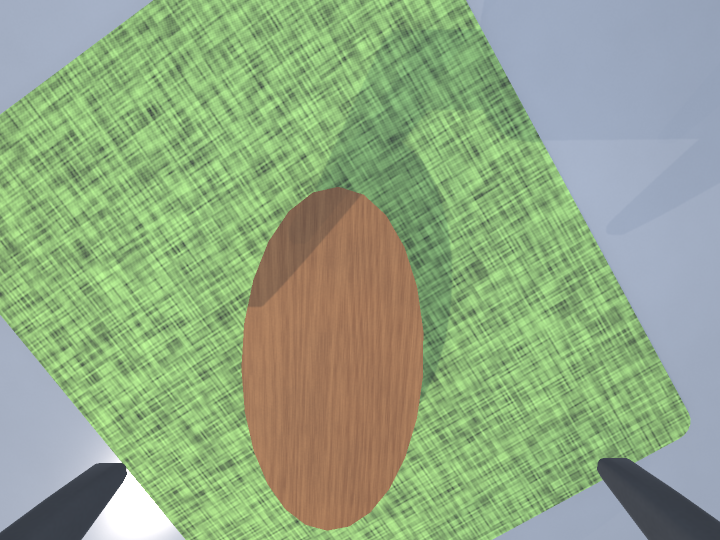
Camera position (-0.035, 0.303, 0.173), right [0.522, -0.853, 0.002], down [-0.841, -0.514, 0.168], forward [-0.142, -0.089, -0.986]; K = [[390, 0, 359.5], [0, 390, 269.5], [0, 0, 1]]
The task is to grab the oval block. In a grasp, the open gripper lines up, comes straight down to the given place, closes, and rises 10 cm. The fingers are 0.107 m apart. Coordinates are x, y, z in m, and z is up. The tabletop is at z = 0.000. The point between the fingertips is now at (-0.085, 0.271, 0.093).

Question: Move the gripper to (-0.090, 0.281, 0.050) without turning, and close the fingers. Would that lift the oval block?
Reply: No.

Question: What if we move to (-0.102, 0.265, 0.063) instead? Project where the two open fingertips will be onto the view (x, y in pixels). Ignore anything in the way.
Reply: (177, 458) and (521, 455)

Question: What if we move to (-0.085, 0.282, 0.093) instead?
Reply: (83, 446) and (558, 441)

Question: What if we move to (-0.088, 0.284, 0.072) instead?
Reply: (126, 408) and (509, 404)

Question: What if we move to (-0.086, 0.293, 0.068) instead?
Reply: (111, 377) and (483, 374)

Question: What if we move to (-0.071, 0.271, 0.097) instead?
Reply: (145, 431) and (649, 426)
